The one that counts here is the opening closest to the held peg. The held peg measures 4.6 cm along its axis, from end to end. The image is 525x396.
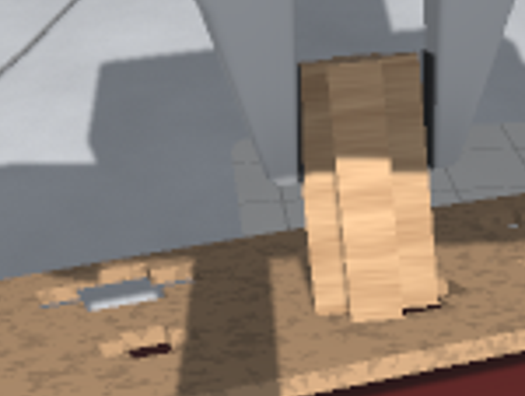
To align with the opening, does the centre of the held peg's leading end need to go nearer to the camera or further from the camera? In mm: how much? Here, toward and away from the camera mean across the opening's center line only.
Unclear from this view: somewhere between 4.0 mm nearer and 7.0 mm further. A closer look or another angle would help.
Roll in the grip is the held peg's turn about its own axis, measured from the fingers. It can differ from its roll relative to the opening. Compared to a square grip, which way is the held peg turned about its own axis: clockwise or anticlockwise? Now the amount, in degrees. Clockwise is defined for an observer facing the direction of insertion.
Clockwise, 19°
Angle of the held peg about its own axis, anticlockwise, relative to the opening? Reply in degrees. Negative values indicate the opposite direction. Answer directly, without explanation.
-19
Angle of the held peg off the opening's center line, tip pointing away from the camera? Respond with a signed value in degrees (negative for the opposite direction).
0
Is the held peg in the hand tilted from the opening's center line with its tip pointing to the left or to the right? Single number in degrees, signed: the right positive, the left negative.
0
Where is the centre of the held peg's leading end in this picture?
(377, 303)
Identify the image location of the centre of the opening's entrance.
(397, 295)
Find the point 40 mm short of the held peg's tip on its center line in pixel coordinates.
(357, 91)
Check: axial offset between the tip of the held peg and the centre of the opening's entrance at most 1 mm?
Yes
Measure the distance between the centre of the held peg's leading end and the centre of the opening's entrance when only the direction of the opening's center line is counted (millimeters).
0.2 mm
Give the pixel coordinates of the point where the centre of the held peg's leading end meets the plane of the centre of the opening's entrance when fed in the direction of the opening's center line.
(377, 304)
